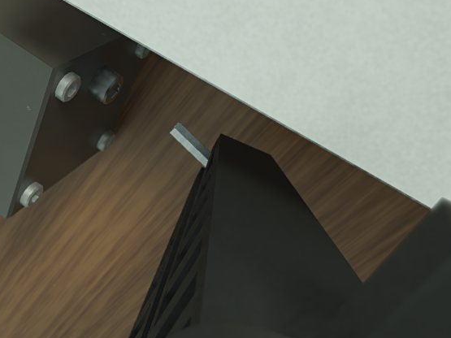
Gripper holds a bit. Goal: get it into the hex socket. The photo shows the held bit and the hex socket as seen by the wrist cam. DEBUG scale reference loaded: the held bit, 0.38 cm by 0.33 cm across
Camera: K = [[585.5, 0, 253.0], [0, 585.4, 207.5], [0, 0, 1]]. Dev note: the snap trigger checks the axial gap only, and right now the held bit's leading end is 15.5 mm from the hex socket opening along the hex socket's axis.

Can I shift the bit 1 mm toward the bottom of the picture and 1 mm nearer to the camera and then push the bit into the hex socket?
Not yet. Tilt the bit's rear end 10° toward the top of the picture and 13° nearer to the camera, pivoting on its leading end. Then make that move, and guide it straight in.
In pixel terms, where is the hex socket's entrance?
(114, 91)
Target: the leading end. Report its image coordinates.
(174, 126)
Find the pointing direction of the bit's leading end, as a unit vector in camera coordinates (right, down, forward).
[-0.70, -0.68, -0.22]
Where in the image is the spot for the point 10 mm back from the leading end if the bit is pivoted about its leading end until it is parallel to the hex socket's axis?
(210, 150)
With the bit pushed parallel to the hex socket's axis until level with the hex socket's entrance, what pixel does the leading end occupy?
(117, 89)
